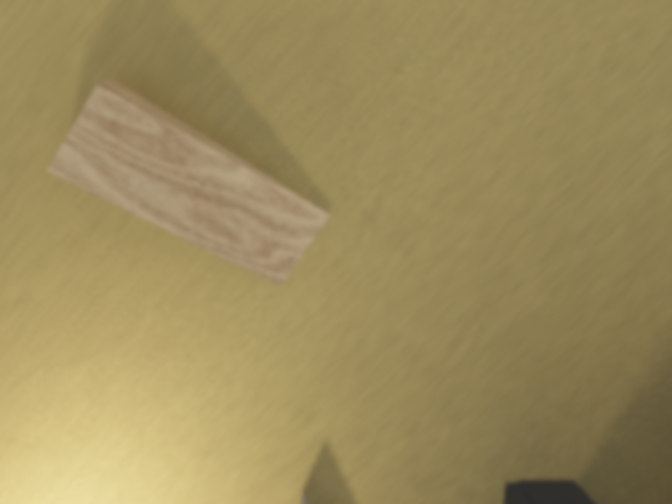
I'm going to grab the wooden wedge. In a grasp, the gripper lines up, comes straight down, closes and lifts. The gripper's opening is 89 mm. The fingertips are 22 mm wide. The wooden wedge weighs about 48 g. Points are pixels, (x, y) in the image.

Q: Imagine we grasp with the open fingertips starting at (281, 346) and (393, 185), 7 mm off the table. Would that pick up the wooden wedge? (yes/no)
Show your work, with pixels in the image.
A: Way in: clear.
Between the pads: nothing. They close 19 mm to the side of it.
Answer: no
